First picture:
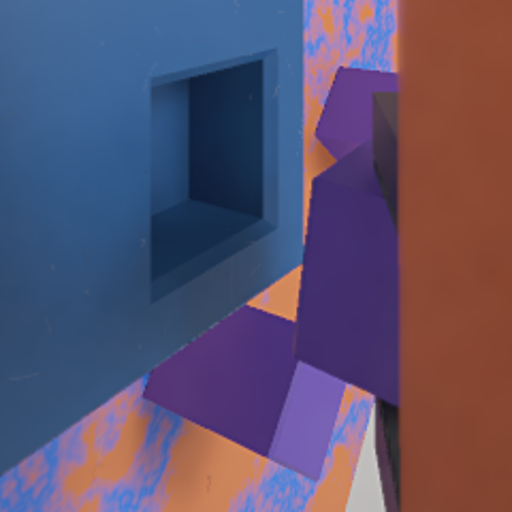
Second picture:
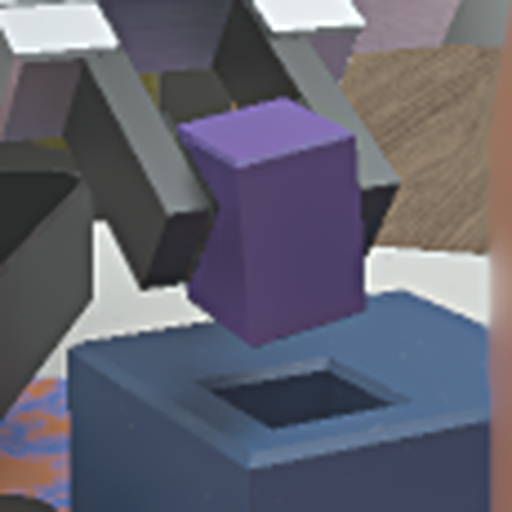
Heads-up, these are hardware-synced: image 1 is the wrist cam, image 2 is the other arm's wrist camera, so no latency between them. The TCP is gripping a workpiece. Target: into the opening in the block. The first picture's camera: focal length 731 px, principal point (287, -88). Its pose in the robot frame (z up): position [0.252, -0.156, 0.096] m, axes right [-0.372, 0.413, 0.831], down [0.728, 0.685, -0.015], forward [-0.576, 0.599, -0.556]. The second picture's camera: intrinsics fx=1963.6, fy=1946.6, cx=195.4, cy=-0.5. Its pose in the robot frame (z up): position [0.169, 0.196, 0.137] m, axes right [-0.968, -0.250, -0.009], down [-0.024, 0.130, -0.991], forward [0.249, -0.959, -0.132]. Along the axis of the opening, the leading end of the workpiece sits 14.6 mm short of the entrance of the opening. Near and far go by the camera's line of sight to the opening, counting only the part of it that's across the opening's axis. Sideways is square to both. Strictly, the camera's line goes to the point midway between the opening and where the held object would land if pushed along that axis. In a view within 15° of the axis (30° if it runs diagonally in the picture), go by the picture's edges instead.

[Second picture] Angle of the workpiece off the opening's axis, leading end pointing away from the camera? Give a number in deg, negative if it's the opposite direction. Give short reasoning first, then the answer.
If it were straight, the workpiece would be seen about 73° from end-on
It's seen about 65° from end-on
Its tail end leans 73 - 65 = 8° closer to the camera, so its leading end points farther from the camera
Answer: 8
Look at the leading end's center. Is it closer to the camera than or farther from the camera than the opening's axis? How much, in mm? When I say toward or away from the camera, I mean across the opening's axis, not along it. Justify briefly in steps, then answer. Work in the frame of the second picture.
The second picture: leading end at (276, 309), opening at (301, 391)
The first picture: leading end at (337, 230), opening at (221, 161)
Let g be the gap along the axis, d the offset away from the second picture's camera, and s the offset to the right in the second picture
s ≈ -3.8 mm
In the second picture it looks 11.9 mm out along the axis: 0.95 g + 0.33 d = 11.9
In the first picture it looks 14.9 mm out along the axis: 0.8 g - 0.59 d + 0.09 s = 14.9
Solving: g = 14.6 mm, d = -6.0 mm
Answer: Closer, 6.0 mm
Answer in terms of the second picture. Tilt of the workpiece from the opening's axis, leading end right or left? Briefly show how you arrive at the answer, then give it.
Leading end at (276, 309)
20 mm back along its center line: (266, 183)
If it were straight, that would be at (275, 176)
The difference has a component of 9.2 px left
At about 6.91 px/mm, that's 9.2 / 6.91 = 1.3 mm
Its tail end leans asin(1.3 / 20) = 4° that way, so its leading end points right
Answer: Right
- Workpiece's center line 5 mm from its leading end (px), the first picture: (377, 245)
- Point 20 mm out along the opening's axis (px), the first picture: (365, 193)
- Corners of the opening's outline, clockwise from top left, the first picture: (159, 88), (271, 59), (272, 221), (159, 286)
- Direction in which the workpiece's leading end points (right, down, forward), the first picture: [-0.88, -0.12, 0.47]
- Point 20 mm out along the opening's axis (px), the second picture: (301, 263)
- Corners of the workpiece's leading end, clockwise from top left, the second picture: (193, 304), (297, 272), (361, 313), (253, 348)
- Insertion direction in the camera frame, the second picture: [0.01, 0.99, 0.13]
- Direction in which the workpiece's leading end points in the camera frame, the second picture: [0.08, 0.96, 0.28]
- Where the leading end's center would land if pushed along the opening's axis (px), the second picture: (276, 404)
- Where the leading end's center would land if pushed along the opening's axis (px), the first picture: (237, 204)
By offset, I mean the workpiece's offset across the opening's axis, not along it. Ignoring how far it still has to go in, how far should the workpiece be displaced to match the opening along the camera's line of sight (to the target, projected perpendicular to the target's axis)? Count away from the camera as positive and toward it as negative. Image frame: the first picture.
-5.4 mm
